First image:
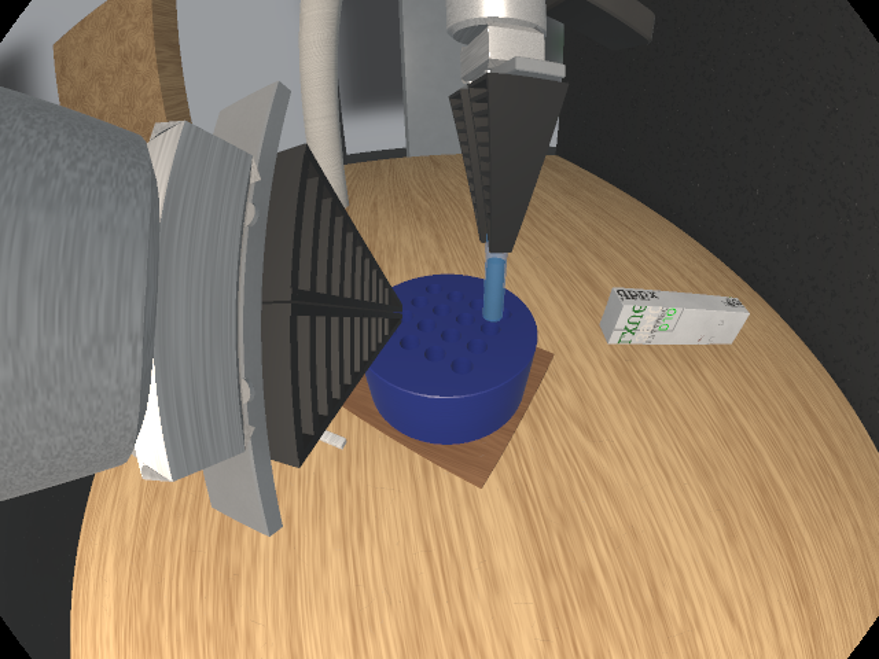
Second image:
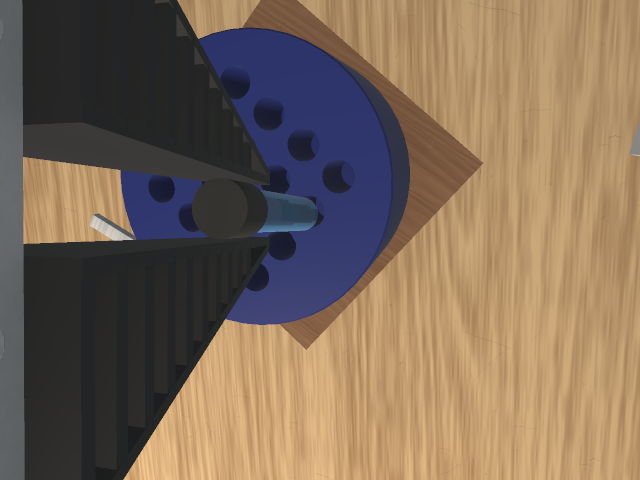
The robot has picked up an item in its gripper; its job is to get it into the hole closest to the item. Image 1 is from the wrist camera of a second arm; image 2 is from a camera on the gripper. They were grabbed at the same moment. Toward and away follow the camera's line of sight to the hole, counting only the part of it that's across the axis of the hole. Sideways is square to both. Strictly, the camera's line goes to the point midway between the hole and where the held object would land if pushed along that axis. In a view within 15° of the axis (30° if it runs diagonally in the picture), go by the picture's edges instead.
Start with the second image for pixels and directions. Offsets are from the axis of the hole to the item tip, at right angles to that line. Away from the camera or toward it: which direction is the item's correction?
Away from the camera.

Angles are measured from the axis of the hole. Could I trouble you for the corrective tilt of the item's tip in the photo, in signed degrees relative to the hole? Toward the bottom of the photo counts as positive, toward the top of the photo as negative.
-8°

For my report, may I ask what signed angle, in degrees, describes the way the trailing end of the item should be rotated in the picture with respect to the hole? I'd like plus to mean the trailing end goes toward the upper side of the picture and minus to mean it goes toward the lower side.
-8°

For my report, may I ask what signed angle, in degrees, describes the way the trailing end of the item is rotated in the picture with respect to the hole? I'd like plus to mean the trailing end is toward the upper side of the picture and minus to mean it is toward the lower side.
+8°

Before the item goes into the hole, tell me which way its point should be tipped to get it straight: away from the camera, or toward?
Toward
